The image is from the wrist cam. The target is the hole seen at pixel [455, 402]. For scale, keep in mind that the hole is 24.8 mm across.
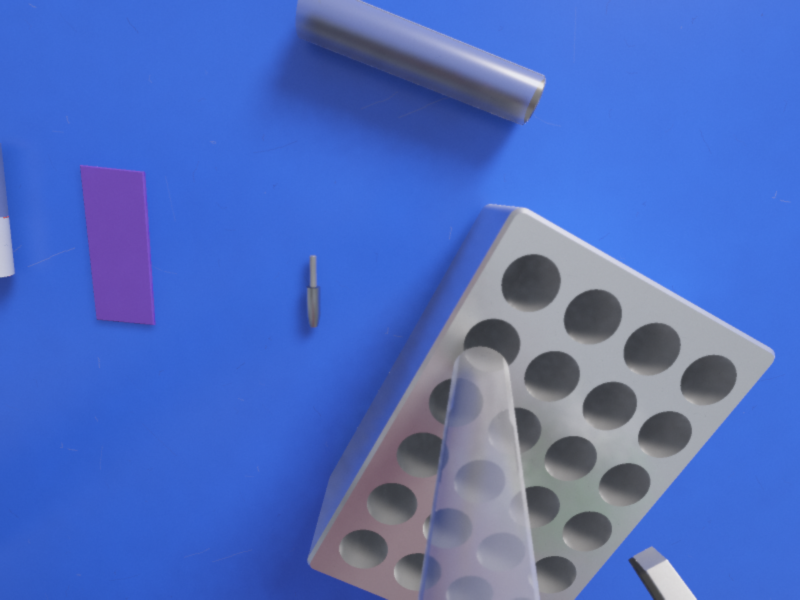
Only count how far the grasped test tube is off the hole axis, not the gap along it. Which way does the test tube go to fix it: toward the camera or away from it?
Away from the camera, 15 mm.
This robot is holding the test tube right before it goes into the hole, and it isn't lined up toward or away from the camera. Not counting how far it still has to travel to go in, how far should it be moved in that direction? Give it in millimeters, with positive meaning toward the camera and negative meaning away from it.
-15 mm
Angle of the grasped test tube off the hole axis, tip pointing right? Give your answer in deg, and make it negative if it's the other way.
10
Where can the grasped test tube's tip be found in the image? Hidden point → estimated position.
[480, 370]
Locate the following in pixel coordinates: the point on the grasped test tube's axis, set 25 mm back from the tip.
[480, 401]
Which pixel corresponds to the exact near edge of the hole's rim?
[448, 379]
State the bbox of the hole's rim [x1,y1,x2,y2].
[428, 377, 483, 426]
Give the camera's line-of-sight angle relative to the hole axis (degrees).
30
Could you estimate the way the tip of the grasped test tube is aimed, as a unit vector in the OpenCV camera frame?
[0.18, -0.30, 0.94]
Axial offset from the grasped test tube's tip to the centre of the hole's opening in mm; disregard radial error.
7 mm
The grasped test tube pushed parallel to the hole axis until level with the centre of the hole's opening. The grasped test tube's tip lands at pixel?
[477, 364]
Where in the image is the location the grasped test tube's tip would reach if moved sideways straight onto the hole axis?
[457, 410]
